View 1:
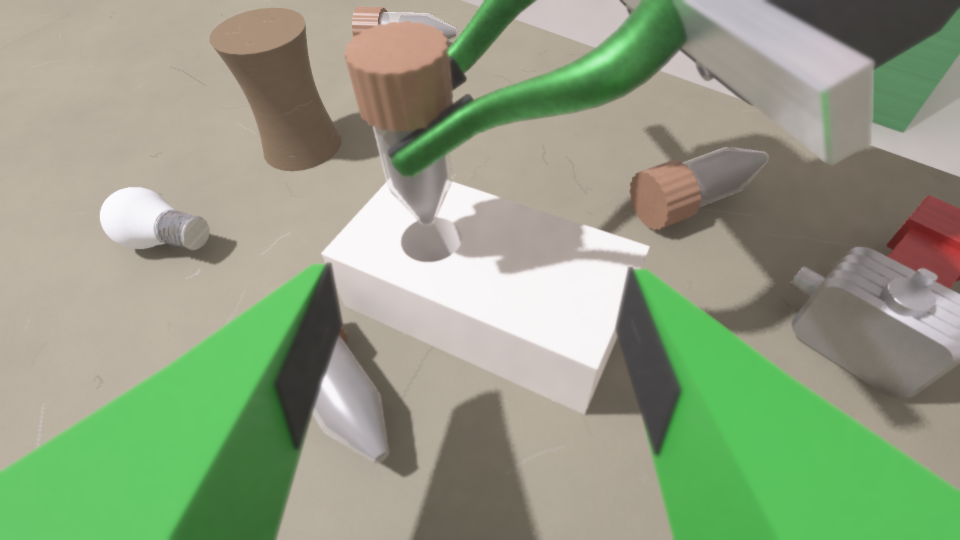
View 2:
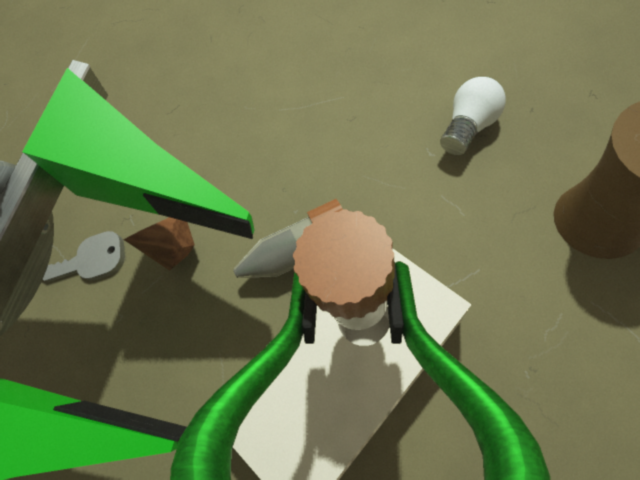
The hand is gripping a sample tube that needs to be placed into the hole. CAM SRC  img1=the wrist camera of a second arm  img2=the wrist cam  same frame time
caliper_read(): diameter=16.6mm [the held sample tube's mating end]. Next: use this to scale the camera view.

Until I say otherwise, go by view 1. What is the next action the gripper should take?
It's lined up and straight, so slide it straight in.
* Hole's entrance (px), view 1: (431, 238)
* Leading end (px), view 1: (427, 220)
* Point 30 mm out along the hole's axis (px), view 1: (415, 155)
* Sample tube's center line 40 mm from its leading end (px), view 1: (404, 90)
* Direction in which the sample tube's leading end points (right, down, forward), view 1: [0.05, 0.63, 0.78]
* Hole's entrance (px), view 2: (363, 318)
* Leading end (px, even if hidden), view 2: (361, 312)
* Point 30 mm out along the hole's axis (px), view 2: (355, 292)
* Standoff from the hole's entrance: 7.5 mm
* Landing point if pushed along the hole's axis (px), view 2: (363, 318)
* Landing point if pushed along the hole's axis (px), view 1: (430, 239)

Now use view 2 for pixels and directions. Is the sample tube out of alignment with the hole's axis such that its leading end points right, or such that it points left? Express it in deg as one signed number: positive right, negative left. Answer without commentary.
0
